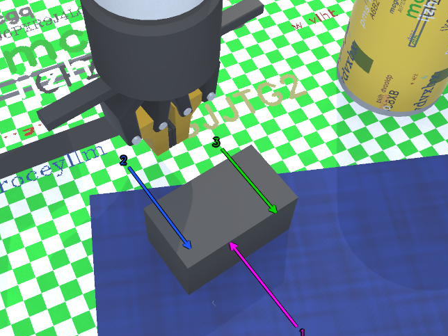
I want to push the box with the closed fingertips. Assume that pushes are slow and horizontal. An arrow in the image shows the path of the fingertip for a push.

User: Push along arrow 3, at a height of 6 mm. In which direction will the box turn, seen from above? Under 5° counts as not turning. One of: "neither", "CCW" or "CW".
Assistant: CW
